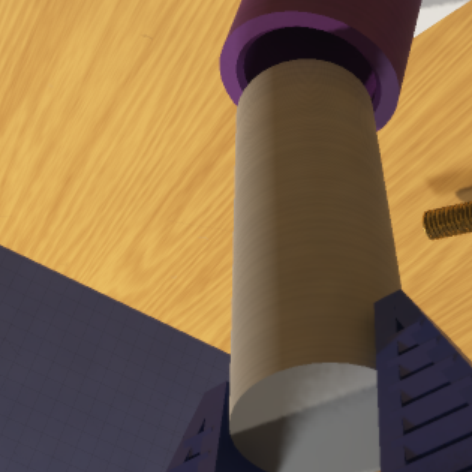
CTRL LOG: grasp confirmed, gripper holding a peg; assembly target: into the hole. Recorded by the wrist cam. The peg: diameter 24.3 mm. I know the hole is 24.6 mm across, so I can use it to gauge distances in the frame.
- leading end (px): [304, 117]
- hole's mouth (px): [307, 82]
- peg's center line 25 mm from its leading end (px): [310, 209]
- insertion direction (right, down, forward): [0.25, -0.76, 0.60]
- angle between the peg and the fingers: 0.0 degrees
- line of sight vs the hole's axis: 46.3 degrees
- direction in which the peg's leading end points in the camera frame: [0.00, -0.64, 0.77]
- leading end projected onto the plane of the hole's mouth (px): [313, 88]

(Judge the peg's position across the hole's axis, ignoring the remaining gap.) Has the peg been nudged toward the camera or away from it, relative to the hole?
Away from it

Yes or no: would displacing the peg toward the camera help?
Yes

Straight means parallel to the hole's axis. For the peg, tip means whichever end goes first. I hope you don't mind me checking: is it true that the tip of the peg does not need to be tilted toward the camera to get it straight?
No

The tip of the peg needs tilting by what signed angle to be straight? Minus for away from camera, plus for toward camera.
+14.6°

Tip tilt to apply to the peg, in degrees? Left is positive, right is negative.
-12.1°

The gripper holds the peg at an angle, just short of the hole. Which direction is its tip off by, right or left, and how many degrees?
Left, 12.1 degrees
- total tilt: 18.9 degrees
